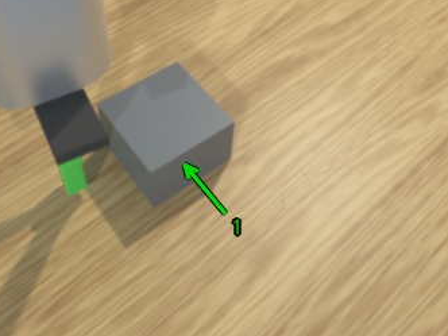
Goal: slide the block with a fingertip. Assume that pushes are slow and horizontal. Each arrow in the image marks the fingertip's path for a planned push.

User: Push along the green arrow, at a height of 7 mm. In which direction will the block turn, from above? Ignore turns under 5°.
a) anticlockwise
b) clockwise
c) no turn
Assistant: c
